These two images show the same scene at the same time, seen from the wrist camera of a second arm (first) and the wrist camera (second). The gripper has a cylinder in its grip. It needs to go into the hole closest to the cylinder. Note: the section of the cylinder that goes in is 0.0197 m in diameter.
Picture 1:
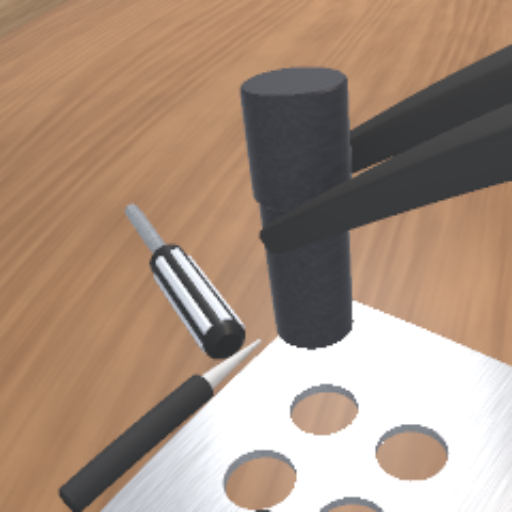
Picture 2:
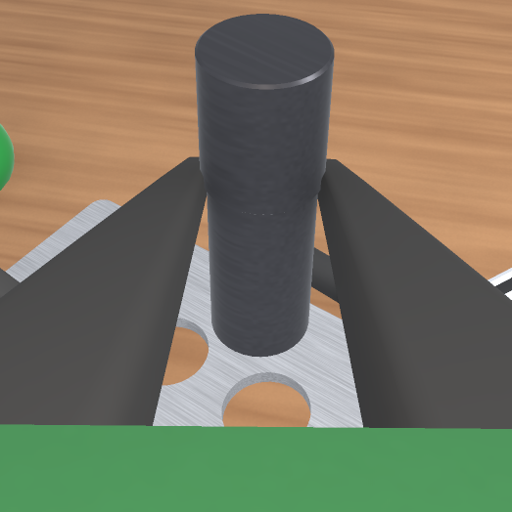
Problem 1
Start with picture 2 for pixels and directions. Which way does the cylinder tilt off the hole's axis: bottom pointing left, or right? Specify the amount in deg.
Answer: left, 3°
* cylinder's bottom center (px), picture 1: (315, 328)
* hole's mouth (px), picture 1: (323, 408)
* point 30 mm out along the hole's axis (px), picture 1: (315, 330)
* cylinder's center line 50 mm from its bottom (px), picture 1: (298, 147)
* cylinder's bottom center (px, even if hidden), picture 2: (260, 321)
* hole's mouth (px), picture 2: (266, 409)
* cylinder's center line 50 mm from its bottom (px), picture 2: (263, 125)
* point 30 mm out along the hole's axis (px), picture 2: (260, 323)
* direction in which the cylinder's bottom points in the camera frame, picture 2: [-0.03, 0.79, 0.61]
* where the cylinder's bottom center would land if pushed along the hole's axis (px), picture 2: (266, 409)
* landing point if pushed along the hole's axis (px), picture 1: (323, 408)
